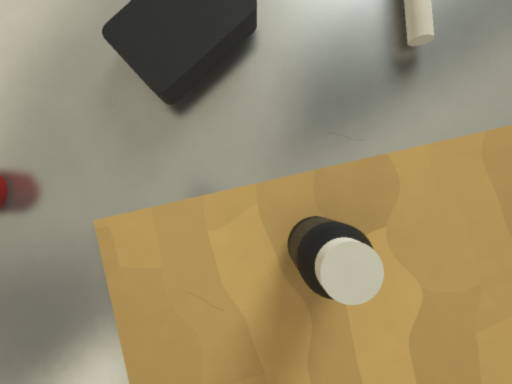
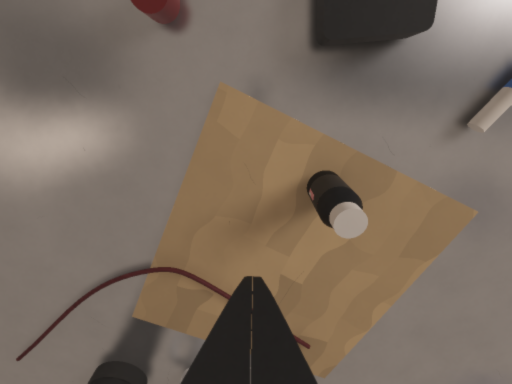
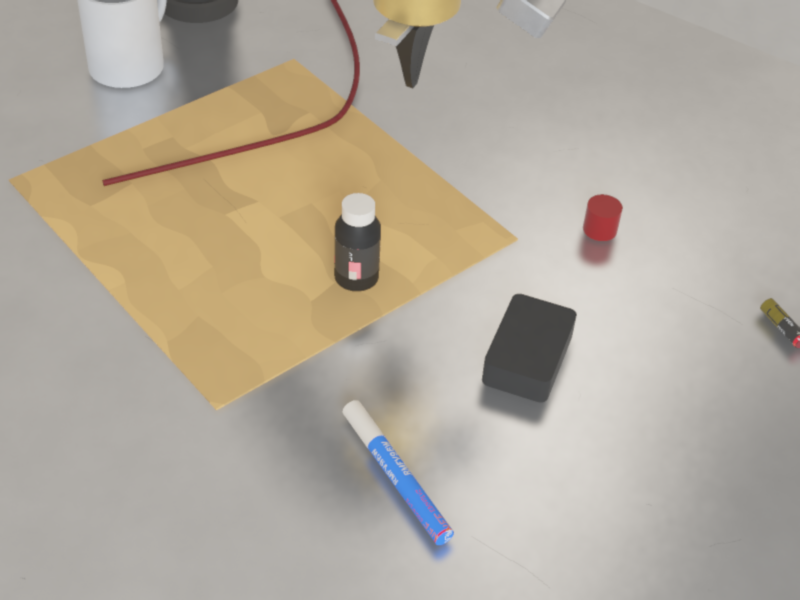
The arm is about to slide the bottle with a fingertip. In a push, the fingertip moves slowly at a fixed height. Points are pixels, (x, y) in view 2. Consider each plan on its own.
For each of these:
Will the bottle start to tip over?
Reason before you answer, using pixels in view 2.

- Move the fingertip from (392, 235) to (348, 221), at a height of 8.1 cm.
Center of mass: (333, 200)
The push is 8.1 cm up, and the edge of the base is 2.0 cm past the center of mass.
Tipping takes table friction over about 0.2, and most tables have more.
Answer: Yes

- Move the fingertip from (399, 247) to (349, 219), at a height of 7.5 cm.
Center of mass: (333, 200)
The push is 7.5 cm up, and the edge of the base is 2.0 cm past the center of mass.
Tipping takes table friction over about 0.3, and most tables have more.
Answer: Yes
